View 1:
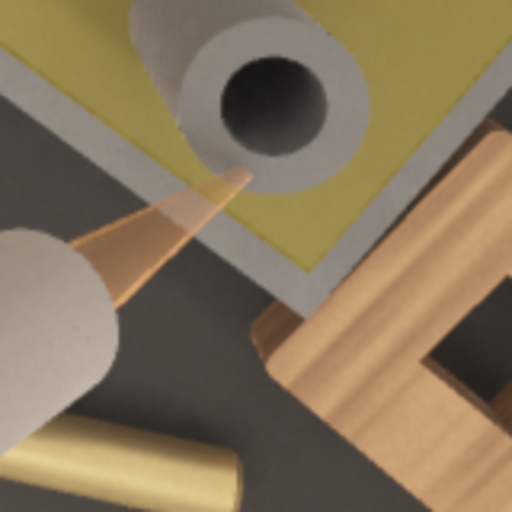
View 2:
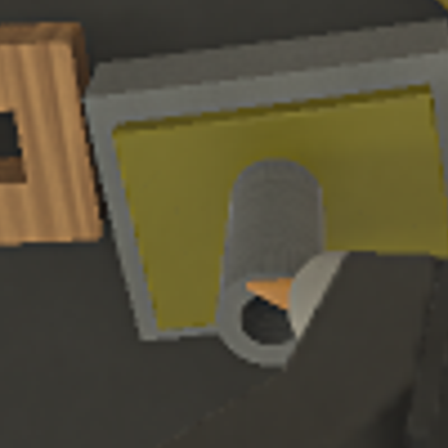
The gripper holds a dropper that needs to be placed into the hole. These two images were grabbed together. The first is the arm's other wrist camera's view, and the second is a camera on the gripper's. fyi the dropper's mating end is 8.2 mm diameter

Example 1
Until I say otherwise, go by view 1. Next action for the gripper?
Swing the dropper's tail end 32° right and 5° up in the image, pivoting on its tip. Move the dropper 2.7 mm right and 7.0 mm up in the image. Then push it straight in.
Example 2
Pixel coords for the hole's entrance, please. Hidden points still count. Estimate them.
x=273, y=106
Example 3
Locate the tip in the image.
x=243, y=173
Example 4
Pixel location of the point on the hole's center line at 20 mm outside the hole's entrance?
x=315, y=157
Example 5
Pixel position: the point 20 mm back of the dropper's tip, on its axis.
x=157, y=232
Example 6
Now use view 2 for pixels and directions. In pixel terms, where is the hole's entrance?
x=270, y=320
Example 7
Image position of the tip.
x=251, y=285
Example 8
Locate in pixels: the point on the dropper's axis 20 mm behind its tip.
x=288, y=293
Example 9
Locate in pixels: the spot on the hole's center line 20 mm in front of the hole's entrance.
x=268, y=387
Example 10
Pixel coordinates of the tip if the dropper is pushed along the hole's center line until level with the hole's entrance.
x=251, y=284
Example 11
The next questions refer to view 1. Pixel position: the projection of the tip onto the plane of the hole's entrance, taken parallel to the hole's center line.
x=242, y=172
